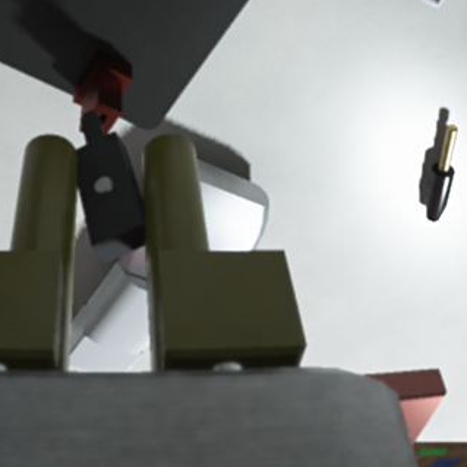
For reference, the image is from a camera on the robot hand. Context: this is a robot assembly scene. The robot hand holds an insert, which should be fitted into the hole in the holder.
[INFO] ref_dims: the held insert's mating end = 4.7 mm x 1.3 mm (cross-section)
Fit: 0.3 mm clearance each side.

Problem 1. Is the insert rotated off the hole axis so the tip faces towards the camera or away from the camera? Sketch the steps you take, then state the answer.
Tip at x=88, y=112
30 mm back along its center line: x=112, y=200
If it were straight, that would be at x=81, y=189
The difference has a component of 11.8 px away from the camera
At about 3.5 px/mm, that's 11.8 / 3.5 = 3.4 mm
Its rear end leans asin(3.4 / 30) = 7° that way, so its tip points towards the camera
Answer: towards
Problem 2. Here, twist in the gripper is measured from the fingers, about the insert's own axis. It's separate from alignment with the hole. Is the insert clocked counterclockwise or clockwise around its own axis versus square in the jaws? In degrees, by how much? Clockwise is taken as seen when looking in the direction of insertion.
24° counterclockwise
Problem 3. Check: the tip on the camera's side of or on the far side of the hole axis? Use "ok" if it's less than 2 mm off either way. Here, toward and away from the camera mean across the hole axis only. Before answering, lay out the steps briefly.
Tip at x=88, y=112, hole at x=100, y=122
Gap along the axis ≈ 0.4 mm
Pushed straight in, it lands at x=88, y=111
Its miss has a component of 9.8 px towards the camera
Scale that way ≈ 3.3 px/mm
Offset = 9.8 / 3.3 = 3.0 mm
Answer: camera's side
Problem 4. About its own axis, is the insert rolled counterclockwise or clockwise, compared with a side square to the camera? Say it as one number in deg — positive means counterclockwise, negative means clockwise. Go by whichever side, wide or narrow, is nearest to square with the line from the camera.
14
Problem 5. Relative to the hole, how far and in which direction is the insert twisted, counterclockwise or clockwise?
It's twisted 37° clockwise.
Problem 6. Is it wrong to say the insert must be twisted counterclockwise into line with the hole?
No
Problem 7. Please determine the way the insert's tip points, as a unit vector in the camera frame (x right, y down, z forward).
[-0.20, -0.71, 0.67]
